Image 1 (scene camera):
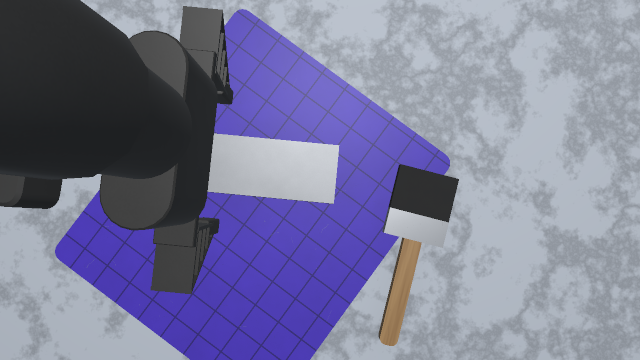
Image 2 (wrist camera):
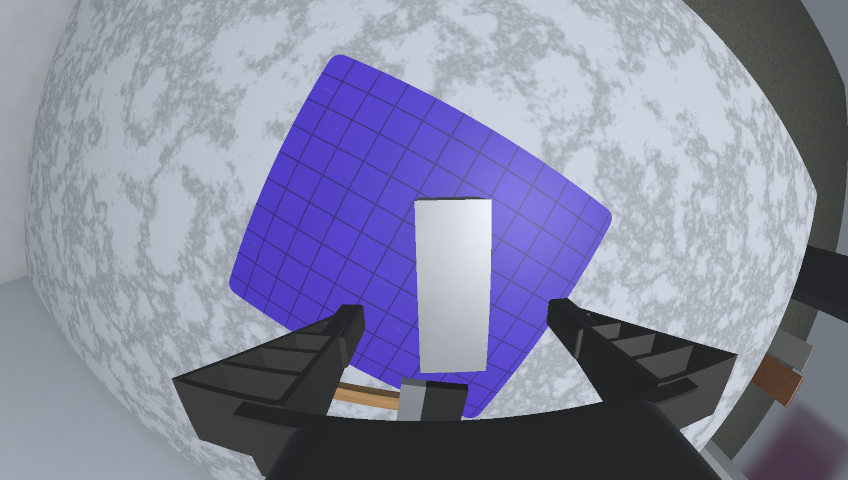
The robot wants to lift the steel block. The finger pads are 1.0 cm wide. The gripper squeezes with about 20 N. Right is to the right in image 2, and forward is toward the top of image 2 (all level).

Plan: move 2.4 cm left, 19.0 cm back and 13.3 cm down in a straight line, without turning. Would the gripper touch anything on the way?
No.
